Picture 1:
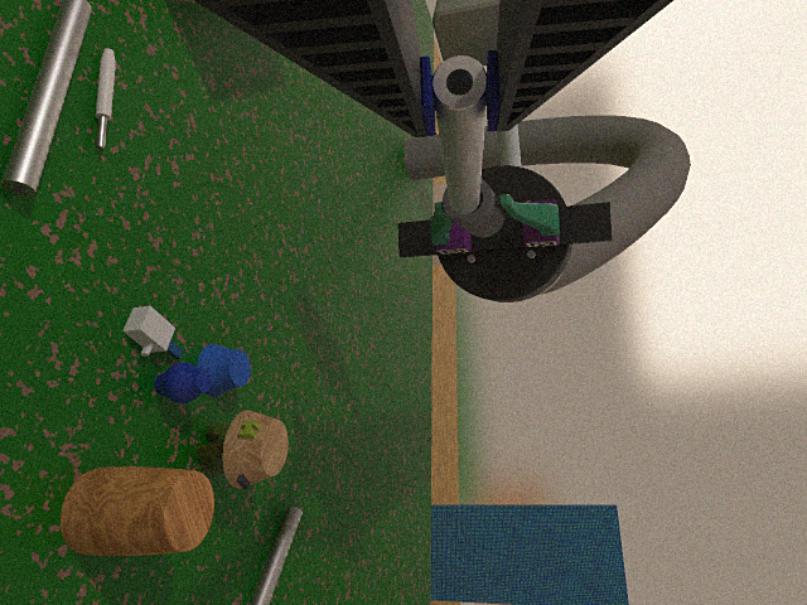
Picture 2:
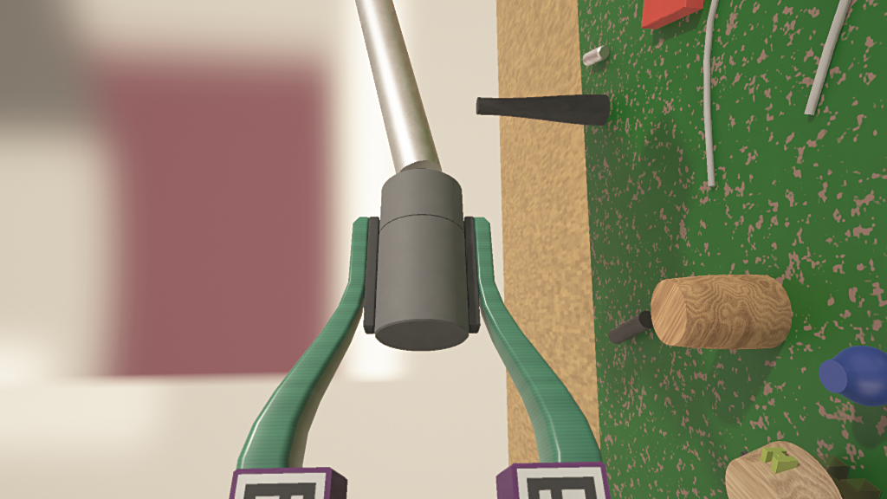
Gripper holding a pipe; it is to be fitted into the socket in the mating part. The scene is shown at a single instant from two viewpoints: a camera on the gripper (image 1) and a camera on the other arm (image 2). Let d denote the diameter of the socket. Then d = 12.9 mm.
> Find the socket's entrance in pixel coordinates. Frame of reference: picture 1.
(466, 198)
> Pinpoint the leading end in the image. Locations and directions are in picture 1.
(464, 199)
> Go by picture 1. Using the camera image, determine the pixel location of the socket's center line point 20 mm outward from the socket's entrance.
(455, 187)
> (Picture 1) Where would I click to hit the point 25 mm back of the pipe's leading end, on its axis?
(463, 183)
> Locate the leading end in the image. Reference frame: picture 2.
(419, 175)
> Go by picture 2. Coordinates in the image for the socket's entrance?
(421, 194)
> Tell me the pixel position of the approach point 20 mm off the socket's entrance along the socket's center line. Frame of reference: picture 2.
(421, 135)
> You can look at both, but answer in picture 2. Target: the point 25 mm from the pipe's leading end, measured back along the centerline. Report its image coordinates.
(402, 108)
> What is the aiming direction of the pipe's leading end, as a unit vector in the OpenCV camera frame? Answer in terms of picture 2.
[0.23, 0.86, -0.46]
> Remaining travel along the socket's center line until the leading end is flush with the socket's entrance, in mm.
7.5 mm
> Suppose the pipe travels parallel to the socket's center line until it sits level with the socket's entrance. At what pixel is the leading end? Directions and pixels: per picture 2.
(419, 198)
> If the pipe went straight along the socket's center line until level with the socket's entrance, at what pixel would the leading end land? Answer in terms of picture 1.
(468, 203)
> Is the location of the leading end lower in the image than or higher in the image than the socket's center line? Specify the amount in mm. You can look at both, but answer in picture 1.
1.9 mm lower
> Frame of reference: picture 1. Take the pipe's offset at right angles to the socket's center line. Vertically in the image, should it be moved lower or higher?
Higher
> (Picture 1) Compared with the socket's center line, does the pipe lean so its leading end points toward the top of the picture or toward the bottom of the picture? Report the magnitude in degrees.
1° down
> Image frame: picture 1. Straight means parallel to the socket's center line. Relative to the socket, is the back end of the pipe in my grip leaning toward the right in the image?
Yes
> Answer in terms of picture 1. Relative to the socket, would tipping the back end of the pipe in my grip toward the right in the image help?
No
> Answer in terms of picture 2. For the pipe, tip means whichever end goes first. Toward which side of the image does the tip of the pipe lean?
Right
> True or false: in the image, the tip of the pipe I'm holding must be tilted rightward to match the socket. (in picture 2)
False
